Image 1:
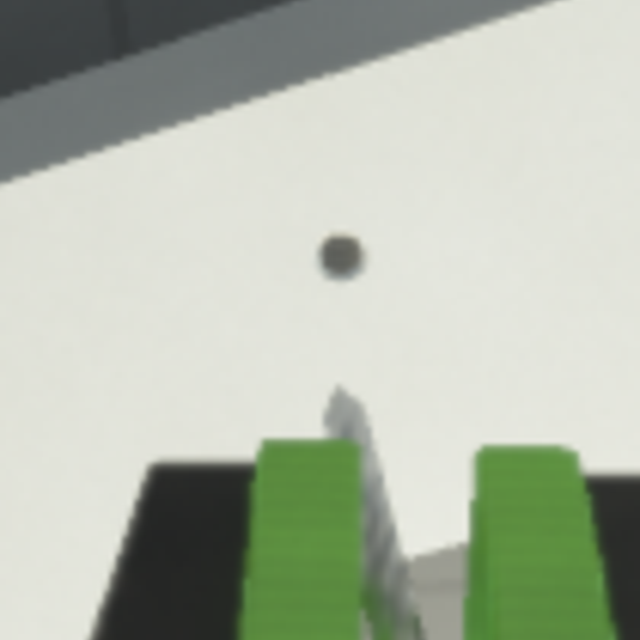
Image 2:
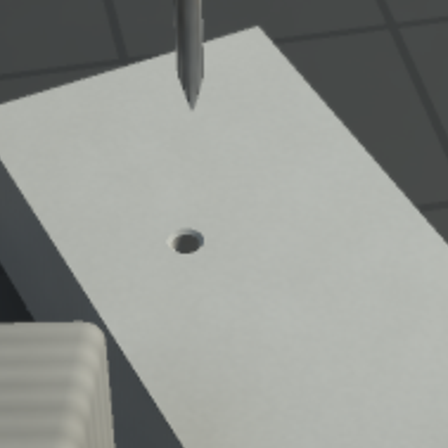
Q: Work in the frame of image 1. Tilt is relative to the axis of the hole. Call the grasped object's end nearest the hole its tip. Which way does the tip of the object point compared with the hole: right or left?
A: Left
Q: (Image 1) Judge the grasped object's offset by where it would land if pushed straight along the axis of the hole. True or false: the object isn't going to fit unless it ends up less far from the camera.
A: True
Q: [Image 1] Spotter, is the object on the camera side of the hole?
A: No
